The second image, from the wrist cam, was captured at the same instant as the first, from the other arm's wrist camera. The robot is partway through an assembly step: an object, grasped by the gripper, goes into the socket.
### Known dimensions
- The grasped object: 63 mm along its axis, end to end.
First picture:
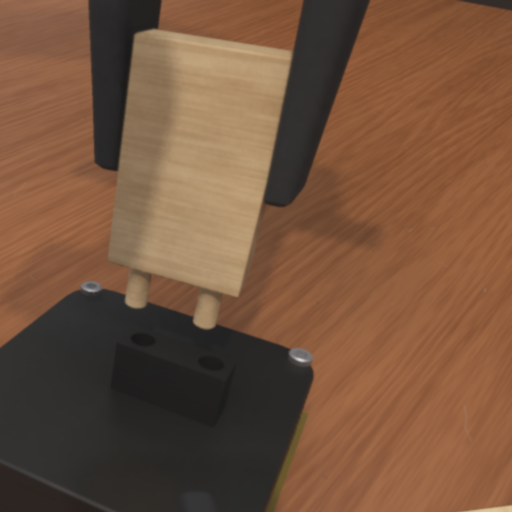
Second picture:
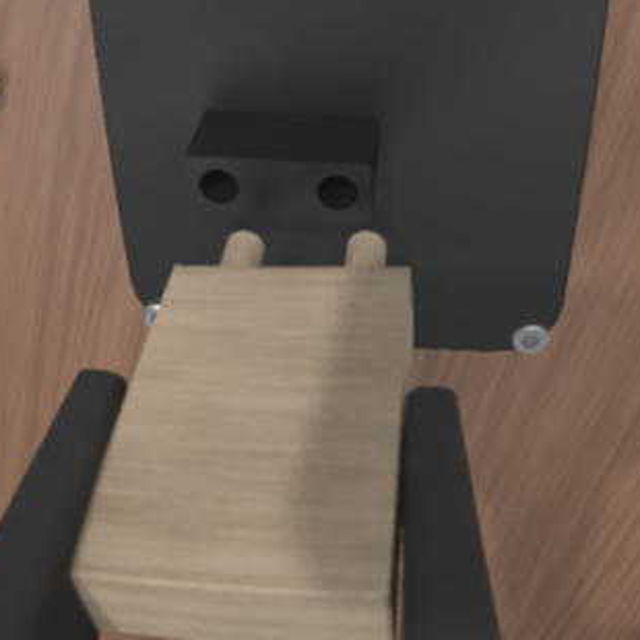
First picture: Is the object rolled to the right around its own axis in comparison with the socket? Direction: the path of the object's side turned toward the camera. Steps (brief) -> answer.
Across its tip, its midline runs from [125, 301] to [214, 327]
Matched to the socket, that would run from [127, 300] to [213, 329]
So it's rolled about 4° to the right
Answer: Yes
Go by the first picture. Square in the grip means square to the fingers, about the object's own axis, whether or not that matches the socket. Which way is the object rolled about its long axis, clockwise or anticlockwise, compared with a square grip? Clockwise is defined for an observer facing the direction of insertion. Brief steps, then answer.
Across its tip, its midline runs from [125, 301] to [214, 327]
Square in the fingers, that would run from [127, 300] to [213, 329]
So it's rolled about 4° anticlockwise
Answer: Anticlockwise
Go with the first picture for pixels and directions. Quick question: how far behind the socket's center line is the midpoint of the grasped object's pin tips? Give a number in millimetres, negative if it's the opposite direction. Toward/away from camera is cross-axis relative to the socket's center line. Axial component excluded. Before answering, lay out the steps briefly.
The first picture: tip at [169, 314], socket at [176, 351]
The second picture: tip at [306, 244], socket at [277, 189]
Let g be the gap along the axis, d the offset away from the first picture's camera, and s the offset to the right in the first picture
s ≈ -3.4 mm
In the first picture it looks 8.7 mm out along the axis: 0.85 g + 0.53 d + 0.01 s = 8.7
In the second picture it looks 6.1 mm across the axis (right is positive): 0.51 d - 0.86 s = 6.1
Solving: g = 6.4 mm, d = 6.2 mm
Answer: 6.2
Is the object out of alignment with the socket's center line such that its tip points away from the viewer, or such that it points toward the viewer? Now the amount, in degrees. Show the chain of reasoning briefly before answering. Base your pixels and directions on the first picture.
If it were straight, the object would be seen about 61° from end-on
It's seen about 61° from end-on
Its rear end leans 61 - 61 = 0°
Answer: 0°
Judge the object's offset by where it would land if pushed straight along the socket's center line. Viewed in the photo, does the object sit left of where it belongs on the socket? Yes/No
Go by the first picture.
Yes
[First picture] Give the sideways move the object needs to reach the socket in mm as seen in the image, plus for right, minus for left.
+3.4 mm
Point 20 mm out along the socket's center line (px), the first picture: [190, 278]
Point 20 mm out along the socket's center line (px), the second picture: [255, 273]
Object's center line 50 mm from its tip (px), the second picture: [249, 519]
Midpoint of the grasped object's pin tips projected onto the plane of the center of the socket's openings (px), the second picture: [311, 219]
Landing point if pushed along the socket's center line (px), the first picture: [165, 335]
